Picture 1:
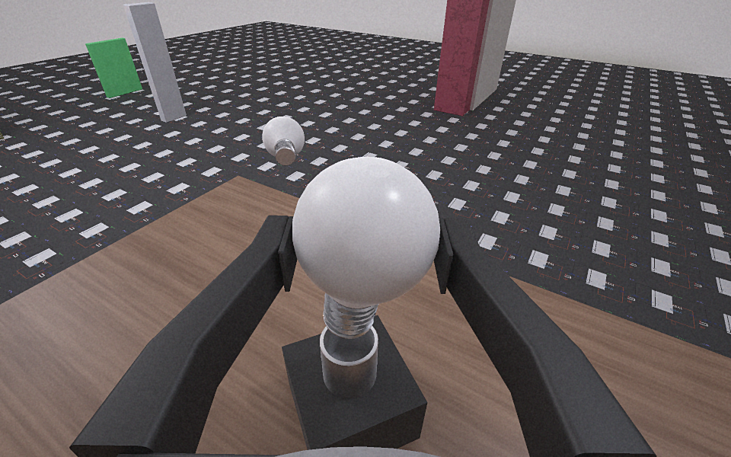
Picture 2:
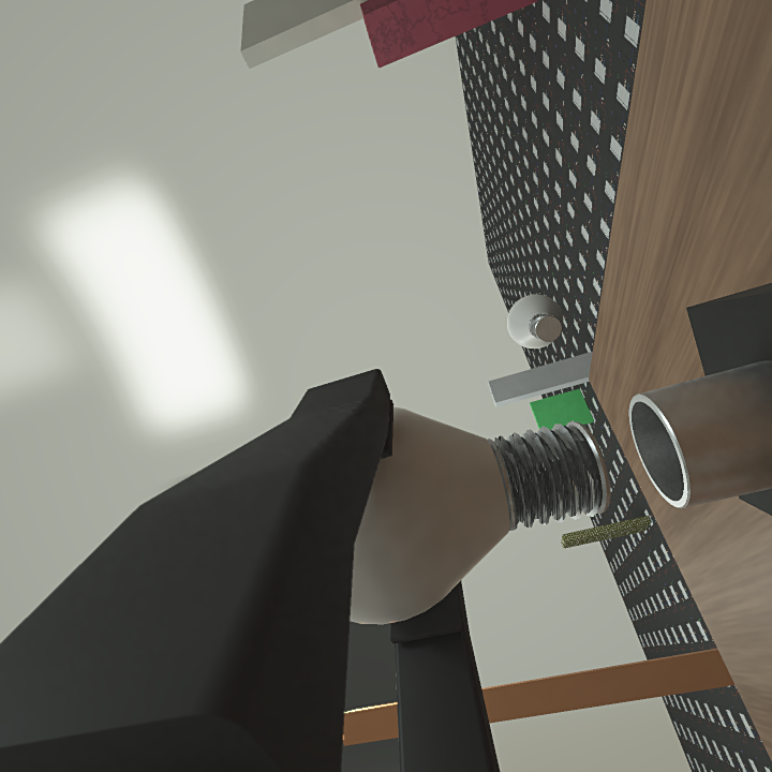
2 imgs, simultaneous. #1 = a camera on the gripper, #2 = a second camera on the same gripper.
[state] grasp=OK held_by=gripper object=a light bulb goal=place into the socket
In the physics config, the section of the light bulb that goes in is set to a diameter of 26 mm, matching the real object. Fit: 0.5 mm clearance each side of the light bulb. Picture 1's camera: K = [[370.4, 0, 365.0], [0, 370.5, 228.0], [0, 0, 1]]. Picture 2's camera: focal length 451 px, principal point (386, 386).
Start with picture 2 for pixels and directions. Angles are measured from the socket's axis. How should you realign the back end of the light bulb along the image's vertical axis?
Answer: Tilt it down
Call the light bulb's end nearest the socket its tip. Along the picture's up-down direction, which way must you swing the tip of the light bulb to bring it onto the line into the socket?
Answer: Upward
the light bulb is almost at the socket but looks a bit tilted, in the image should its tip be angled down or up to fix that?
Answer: its tip should be angled up.
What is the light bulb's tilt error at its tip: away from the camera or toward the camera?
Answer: The tip is off by 9° away from the camera.
